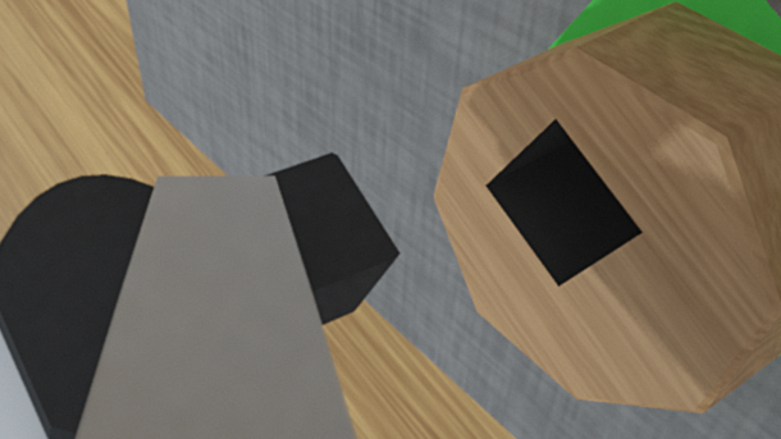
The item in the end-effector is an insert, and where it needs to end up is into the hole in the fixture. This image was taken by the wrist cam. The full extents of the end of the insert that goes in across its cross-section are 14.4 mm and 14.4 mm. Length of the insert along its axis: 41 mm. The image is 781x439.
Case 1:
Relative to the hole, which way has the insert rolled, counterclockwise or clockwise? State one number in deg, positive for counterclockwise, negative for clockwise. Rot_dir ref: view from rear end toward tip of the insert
+4.5
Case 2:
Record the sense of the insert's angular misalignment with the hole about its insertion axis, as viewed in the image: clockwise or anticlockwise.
anticlockwise
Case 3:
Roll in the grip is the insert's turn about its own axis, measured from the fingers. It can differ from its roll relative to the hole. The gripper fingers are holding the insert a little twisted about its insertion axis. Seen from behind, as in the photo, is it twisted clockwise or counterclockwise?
Clockwise
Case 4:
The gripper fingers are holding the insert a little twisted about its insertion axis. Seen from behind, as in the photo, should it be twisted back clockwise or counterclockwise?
Counterclockwise
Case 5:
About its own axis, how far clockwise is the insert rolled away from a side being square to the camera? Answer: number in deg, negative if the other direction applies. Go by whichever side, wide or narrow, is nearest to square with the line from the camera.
-20.2
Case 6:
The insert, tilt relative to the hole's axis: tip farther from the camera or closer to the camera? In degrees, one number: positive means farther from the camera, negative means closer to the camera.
-1.0
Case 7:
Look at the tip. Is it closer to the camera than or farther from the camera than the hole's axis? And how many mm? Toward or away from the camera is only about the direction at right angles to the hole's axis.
farther, 4.7 mm
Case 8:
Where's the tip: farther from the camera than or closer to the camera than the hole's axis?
farther
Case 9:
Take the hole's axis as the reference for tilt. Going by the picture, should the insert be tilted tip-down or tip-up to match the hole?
tip-up
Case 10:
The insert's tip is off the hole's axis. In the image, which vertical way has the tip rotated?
Down
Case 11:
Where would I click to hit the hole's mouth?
[557, 207]
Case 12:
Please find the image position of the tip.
[348, 233]
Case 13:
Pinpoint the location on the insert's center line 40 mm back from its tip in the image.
[26, 357]
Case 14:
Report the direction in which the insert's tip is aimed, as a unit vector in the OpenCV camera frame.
[0.87, -0.34, 0.36]
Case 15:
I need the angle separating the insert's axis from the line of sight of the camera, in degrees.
59.8 deg
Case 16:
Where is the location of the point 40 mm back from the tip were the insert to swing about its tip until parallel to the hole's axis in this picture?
[42, 388]
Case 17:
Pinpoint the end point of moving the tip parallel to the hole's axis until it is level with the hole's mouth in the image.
[498, 157]
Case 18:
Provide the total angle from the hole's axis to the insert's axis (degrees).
5.1 deg
